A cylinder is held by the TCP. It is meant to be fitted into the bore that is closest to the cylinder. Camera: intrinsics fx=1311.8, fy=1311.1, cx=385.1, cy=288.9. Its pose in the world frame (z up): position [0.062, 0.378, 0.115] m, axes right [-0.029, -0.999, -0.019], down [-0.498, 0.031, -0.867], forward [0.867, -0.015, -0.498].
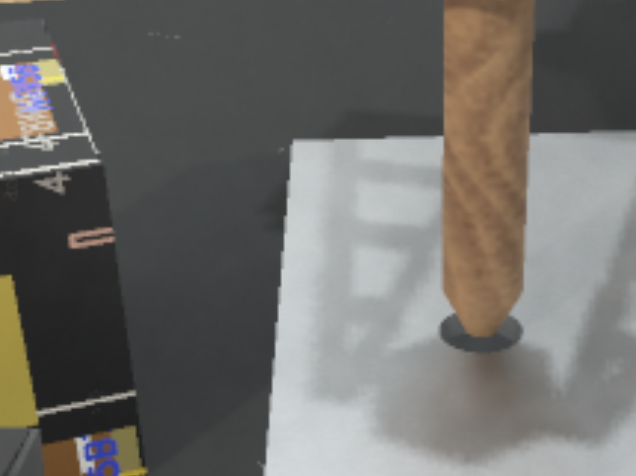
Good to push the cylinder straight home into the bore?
Yes. It's lined up and straight, so slide it straight in.
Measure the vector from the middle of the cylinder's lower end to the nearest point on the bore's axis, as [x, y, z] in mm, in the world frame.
[-0.1, 0.1, 0.0]
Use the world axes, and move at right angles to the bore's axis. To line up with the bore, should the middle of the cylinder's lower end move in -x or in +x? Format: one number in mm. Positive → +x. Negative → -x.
0
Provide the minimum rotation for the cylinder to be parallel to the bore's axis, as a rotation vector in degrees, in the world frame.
[0, 0, 0]
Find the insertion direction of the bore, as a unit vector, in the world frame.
[0.00, 0.00, -1.00]
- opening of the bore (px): (480, 330)
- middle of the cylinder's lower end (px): (481, 328)
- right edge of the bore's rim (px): (523, 331)
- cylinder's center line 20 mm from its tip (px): (484, 191)
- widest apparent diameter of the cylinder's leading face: 33 px
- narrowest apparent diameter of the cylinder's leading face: 17 px
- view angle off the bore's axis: 58°
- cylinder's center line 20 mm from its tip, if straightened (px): (484, 191)
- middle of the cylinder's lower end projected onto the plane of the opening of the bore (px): (481, 329)
